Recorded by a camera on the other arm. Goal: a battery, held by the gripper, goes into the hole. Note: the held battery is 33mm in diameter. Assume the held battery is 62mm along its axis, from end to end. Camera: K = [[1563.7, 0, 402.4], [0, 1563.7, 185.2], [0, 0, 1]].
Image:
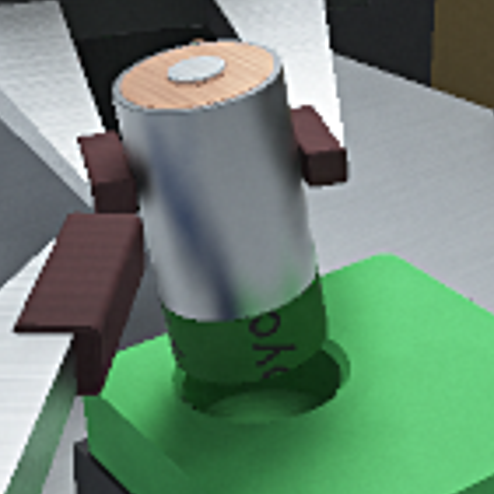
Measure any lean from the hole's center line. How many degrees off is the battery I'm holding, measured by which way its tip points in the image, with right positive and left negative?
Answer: 6°

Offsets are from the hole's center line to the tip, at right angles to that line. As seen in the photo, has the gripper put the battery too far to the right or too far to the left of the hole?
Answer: It has put it too far to the left.
